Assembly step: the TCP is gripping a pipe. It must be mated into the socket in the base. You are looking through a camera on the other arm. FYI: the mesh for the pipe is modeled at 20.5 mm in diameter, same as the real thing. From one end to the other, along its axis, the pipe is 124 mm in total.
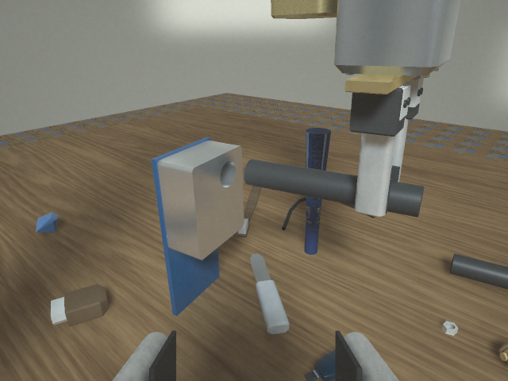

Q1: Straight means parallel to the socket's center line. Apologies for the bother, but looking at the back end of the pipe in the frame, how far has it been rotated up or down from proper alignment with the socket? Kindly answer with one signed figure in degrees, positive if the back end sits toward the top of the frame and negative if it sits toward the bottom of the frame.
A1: +2°
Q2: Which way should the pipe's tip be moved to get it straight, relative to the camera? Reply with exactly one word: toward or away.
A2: away
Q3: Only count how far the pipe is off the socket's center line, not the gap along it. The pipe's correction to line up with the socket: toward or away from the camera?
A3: Toward
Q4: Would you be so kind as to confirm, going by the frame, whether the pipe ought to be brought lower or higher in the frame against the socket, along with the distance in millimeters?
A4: Lower, 5 mm
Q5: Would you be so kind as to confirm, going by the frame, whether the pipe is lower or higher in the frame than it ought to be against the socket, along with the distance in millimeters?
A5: Higher, 5 mm
